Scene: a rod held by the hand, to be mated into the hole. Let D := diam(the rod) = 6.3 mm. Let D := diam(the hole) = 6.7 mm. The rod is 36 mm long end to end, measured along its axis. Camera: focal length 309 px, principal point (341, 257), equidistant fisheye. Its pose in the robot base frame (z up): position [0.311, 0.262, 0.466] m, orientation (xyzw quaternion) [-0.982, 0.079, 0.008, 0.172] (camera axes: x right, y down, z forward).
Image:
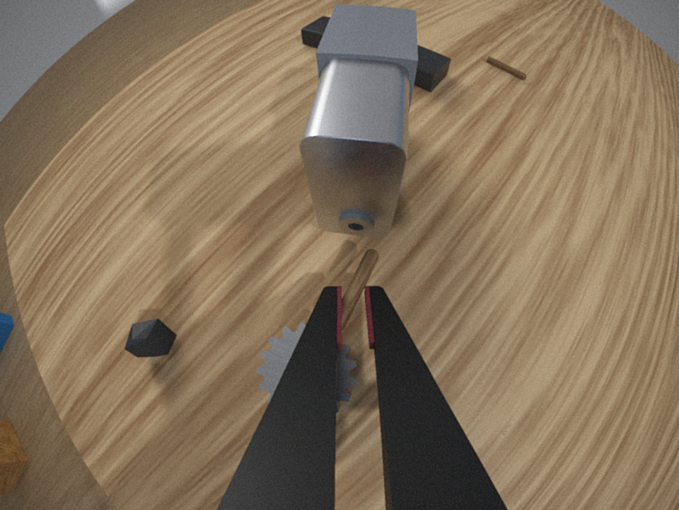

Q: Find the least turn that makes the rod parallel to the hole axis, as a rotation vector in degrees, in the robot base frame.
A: [-1, 0, 18]

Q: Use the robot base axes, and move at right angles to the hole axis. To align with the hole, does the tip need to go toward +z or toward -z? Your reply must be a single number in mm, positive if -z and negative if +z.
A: -7.9

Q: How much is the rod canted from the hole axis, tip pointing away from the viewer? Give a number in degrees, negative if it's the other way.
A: -2

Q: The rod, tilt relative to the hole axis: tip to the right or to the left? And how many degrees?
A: 18 degrees right

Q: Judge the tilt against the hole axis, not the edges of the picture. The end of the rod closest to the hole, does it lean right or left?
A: It leans right.

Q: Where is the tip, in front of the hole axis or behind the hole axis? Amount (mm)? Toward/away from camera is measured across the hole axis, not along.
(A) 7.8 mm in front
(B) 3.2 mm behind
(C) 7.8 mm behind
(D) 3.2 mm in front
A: C

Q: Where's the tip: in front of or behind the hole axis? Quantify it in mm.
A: 7.8 mm behind

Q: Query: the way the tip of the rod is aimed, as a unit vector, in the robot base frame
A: [0.58, 0.81, 0.02]

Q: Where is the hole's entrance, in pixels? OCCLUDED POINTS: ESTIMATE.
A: (355, 226)

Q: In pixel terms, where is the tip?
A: (374, 250)

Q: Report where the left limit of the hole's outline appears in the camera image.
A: (347, 225)

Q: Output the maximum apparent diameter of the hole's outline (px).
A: 16

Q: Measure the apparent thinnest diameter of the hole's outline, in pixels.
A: 7

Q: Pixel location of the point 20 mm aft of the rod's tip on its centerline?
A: (353, 291)

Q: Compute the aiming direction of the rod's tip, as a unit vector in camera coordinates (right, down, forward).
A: [0.45, -0.86, 0.26]

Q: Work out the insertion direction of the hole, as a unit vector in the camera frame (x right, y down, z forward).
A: [0.15, -0.93, 0.33]

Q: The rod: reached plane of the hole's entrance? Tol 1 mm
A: no

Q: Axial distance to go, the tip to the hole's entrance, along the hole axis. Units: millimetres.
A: 6.0 mm

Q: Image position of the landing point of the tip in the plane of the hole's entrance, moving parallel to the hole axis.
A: (376, 237)
